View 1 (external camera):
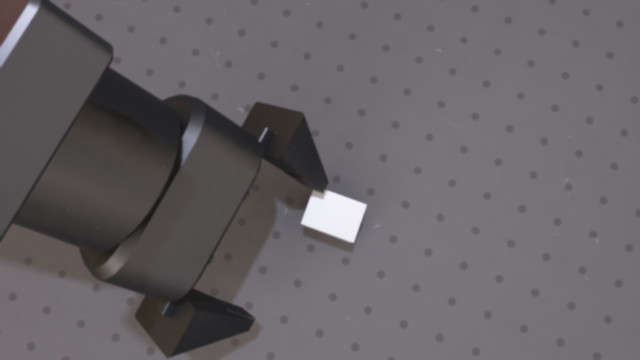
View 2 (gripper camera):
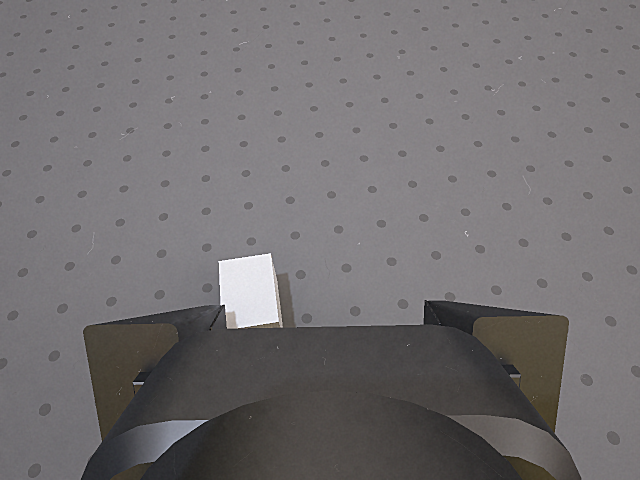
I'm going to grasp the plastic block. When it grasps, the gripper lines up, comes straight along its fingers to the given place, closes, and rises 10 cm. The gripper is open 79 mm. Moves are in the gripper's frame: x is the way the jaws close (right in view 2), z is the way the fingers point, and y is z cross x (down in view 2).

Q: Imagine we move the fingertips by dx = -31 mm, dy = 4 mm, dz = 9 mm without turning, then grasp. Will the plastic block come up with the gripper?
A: Yes.

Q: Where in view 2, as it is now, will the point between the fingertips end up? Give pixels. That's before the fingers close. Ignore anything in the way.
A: (252, 321)

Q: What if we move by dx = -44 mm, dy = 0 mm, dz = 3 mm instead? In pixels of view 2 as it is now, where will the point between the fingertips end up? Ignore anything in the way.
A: (216, 319)

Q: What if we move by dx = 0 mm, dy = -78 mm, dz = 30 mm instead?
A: (320, 118)

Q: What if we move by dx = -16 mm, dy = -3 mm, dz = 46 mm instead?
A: (292, 276)

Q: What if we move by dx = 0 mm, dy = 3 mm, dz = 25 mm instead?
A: (324, 302)

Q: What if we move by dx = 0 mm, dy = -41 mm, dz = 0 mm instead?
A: (322, 220)

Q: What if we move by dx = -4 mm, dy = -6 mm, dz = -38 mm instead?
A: (313, 355)
